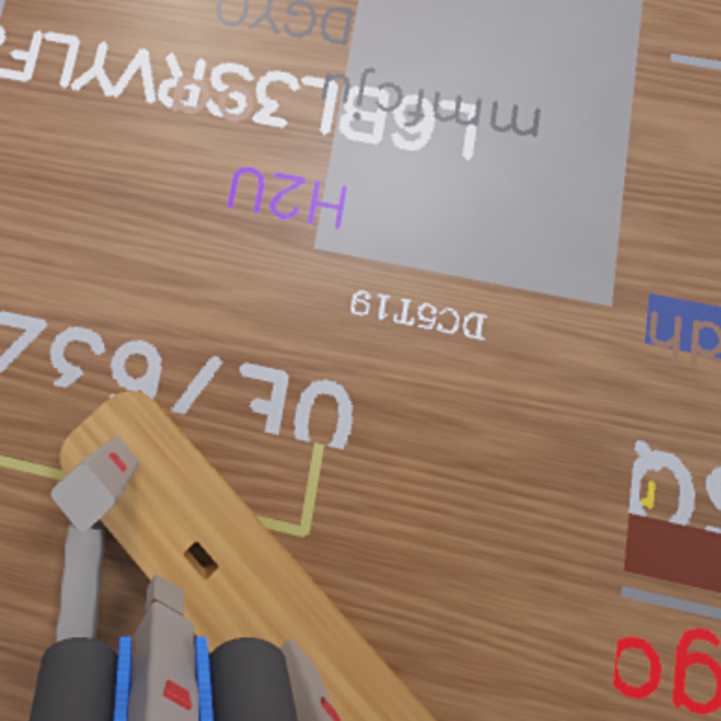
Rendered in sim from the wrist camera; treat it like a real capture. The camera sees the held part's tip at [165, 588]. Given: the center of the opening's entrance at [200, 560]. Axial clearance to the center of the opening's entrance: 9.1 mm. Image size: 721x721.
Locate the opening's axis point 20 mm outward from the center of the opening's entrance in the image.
[203, 592]

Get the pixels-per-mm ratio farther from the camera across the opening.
4.5

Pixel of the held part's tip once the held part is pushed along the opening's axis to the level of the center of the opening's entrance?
[166, 574]

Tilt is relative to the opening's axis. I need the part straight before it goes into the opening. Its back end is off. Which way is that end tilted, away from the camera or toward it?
Away from the camera.

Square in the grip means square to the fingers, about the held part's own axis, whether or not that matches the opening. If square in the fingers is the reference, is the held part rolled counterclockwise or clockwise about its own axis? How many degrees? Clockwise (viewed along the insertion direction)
clockwise, 29.5°

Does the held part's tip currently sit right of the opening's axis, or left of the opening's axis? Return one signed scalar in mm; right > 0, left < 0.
-8

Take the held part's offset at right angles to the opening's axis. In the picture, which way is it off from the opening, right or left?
left

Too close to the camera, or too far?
Too far.

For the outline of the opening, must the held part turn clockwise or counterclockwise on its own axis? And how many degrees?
clockwise, 18.2°

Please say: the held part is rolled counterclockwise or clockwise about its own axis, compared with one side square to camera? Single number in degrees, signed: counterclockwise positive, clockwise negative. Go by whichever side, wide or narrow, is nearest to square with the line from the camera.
-28.6

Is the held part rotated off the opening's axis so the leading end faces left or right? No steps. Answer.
left

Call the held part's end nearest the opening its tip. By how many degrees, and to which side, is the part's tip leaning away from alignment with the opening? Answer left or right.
2.2 degrees, left
